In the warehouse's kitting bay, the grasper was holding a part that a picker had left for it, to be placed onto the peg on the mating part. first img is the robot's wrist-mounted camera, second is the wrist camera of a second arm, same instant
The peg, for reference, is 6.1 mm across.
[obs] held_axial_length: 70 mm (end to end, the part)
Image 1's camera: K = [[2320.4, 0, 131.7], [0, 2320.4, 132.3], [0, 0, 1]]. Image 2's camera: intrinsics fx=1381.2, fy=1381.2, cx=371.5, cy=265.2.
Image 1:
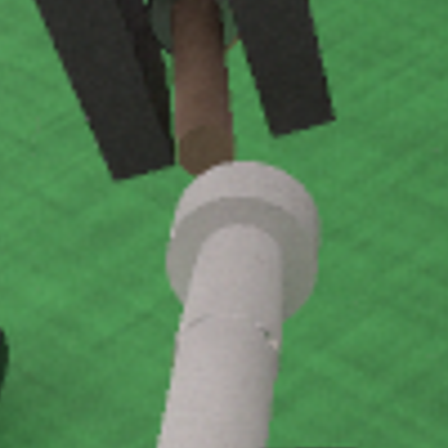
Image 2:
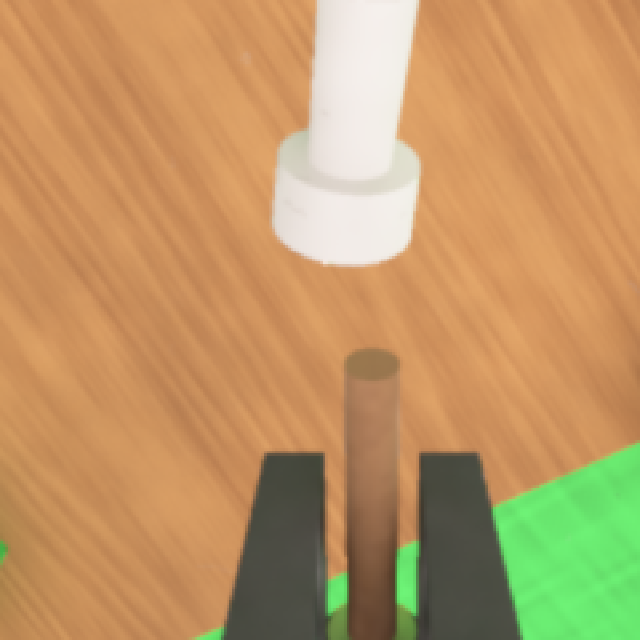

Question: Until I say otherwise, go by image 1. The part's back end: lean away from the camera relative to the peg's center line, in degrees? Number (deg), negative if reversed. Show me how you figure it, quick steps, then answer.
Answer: Leading end at (247, 226)
30 mm back along its center line: (222, 381)
If it were straight, that would be at (263, 382)
The difference has a component of 3.6 px toward the camera
At about 10.32 px/mm, that's 3.6 / 10.32 = 0.3 mm
Its back end leans asin(0.3 / 30) = 1° that way, so its leading end points away from the camera
=> -1
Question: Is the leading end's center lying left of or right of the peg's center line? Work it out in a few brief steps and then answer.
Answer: Leading end at (247, 226), peg at (206, 152)
Gap along the axis ≈ 15.5 mm
Pushed straight on, it lands at (240, 160)
Its miss has a component of 33.6 px right
Scale that way ≈ 9.78 px/mm
Offset = 33.6 / 9.78 = 3.4 mm
=> Right
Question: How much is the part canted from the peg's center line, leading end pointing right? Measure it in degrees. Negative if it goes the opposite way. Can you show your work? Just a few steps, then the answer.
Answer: Leading end at (247, 226)
30 mm back along its center line: (222, 381)
If it were straight, that would be at (263, 382)
The difference has a component of 40.6 px left
At about 11.85 px/mm, that's 40.6 / 11.85 = 3.4 mm
Its back end leans asin(3.4 / 30) = 7° that way, so its leading end points right
=> 7
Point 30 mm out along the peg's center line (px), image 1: (215, 288)
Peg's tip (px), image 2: (372, 364)
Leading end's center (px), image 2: (341, 228)
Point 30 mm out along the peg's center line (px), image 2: (372, 105)
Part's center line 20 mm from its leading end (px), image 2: (362, 48)
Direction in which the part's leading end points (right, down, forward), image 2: [-0.11, 0.83, 0.54]
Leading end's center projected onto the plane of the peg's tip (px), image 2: (343, 353)
